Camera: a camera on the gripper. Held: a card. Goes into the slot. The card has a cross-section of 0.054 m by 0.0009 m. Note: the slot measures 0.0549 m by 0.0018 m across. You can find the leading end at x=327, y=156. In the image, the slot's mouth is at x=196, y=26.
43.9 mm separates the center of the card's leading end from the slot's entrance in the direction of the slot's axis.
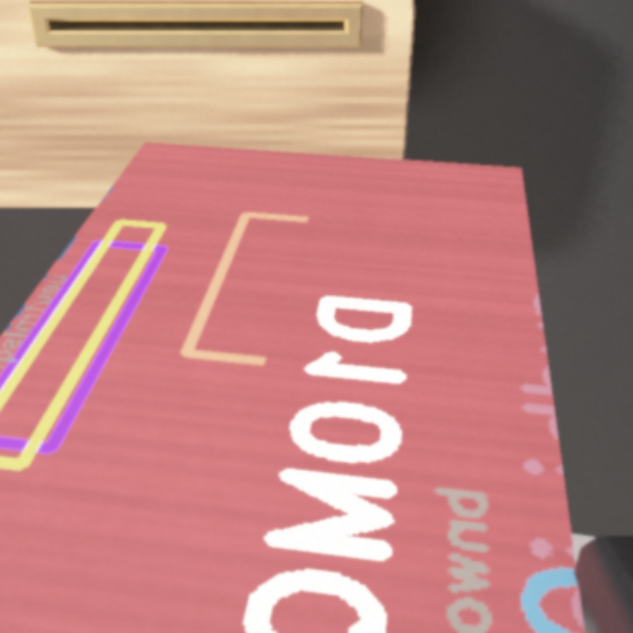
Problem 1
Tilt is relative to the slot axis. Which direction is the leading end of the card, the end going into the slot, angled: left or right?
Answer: right
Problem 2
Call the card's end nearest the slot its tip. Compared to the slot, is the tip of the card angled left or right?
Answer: Right.
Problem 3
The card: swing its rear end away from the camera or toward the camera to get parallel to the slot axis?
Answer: toward
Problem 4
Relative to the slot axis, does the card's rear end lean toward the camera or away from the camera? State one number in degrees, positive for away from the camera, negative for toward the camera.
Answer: +2
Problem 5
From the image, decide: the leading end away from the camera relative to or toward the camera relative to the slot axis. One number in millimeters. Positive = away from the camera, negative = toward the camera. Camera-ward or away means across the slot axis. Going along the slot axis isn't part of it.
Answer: +0.8
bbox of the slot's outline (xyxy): [50, 21, 342, 31]
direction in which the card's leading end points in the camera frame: [0.15, -0.54, 0.83]
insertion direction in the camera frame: [0.00, -0.54, 0.84]
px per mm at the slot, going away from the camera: 5.3
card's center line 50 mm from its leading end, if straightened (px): x=338, y=401
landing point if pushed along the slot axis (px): x=322, y=52
